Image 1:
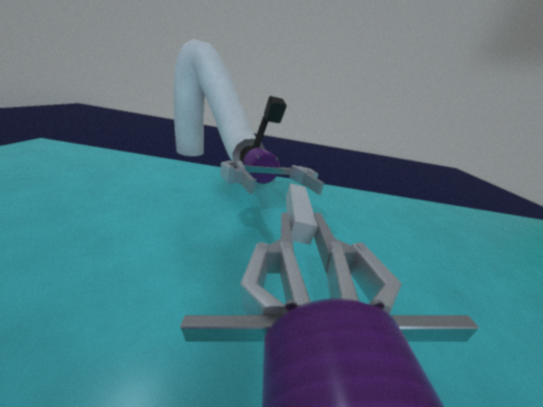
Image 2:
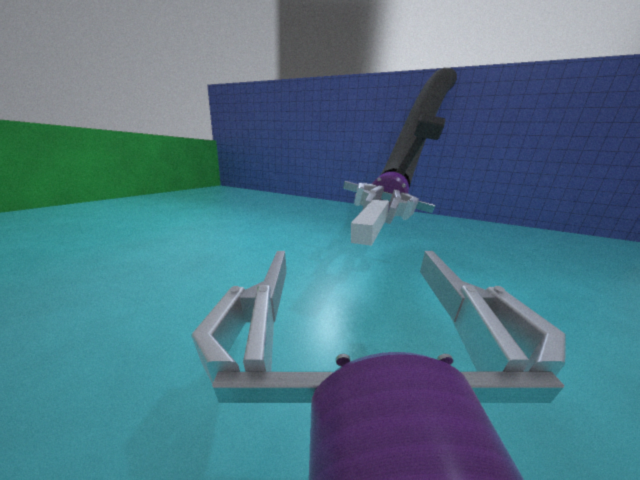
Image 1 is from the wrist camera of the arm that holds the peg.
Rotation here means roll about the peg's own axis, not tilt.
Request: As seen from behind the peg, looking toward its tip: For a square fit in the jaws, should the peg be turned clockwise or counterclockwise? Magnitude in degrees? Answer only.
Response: counterclockwise, 13 degrees
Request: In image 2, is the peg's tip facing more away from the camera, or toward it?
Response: toward
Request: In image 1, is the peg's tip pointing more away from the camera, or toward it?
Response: away
